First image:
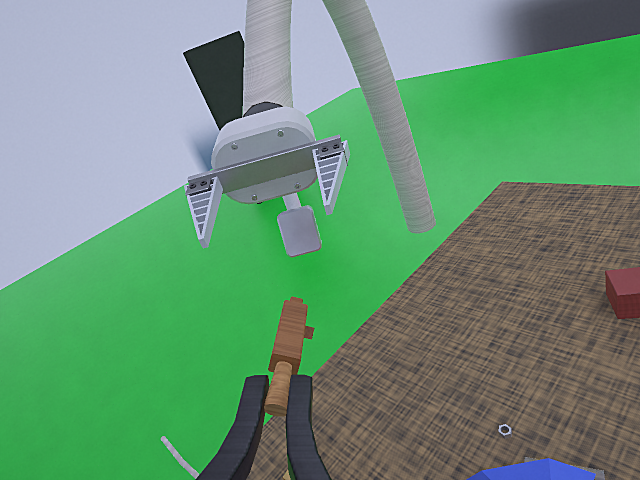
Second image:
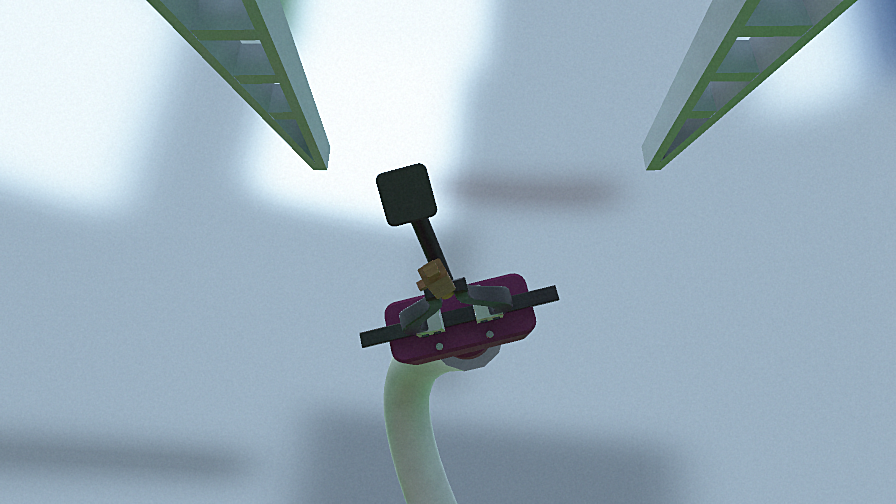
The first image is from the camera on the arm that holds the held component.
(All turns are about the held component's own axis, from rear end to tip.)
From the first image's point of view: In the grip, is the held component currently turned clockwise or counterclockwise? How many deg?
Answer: Clockwise, 15°

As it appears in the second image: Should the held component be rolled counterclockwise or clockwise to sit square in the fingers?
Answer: Clockwise

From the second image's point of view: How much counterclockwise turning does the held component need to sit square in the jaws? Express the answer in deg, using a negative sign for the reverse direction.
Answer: -15

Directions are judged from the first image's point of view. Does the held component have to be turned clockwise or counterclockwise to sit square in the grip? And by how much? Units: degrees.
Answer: Counterclockwise, 15°
